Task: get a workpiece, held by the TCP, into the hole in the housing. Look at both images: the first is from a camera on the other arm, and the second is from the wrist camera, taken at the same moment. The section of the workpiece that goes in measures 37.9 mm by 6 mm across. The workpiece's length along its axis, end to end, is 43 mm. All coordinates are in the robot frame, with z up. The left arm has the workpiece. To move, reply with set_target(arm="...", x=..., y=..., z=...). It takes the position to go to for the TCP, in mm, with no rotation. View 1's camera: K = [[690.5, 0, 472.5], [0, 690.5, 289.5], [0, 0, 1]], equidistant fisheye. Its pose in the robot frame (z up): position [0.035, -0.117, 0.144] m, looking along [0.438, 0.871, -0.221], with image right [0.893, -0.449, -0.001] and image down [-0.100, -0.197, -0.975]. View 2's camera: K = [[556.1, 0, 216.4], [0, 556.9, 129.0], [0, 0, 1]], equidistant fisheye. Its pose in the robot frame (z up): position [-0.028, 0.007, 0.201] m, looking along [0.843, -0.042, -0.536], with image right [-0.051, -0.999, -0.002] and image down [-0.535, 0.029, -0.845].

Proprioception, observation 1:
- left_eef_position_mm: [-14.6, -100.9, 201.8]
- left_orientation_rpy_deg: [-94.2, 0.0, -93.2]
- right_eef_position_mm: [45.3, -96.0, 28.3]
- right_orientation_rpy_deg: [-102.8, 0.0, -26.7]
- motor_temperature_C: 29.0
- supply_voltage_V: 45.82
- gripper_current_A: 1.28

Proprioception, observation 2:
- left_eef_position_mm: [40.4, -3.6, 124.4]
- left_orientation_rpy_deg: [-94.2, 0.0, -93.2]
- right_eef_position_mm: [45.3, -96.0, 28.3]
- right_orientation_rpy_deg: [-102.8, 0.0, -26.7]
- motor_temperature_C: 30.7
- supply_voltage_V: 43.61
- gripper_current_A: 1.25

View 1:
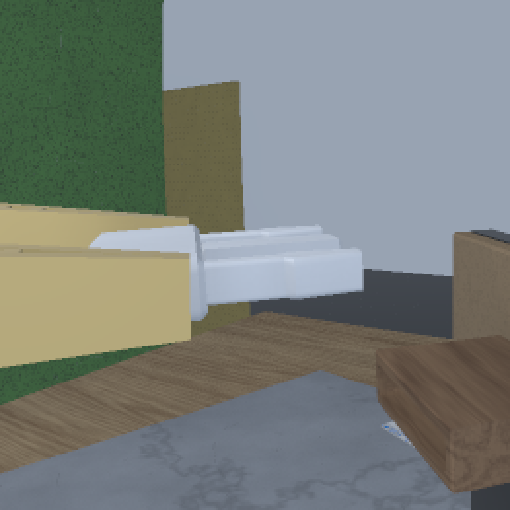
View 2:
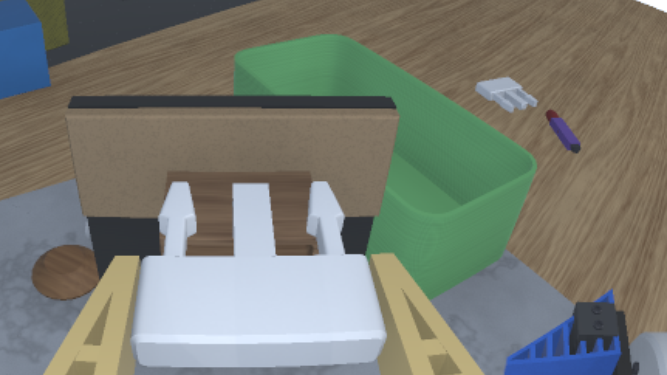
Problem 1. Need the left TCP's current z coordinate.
124.4
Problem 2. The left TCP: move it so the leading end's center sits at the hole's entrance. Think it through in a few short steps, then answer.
Now at [40.4, -3.6, 124.4]
Move by [11.9, 0.1, -31.1]
x: 40.4 + 11.9 = 52.3
y: -3.6 + 0.1 = -3.5
z: 124.4 - 31.1 = 93.3
=> set_target(arm="left", x=52.3, y=-3.5, z=93.3)
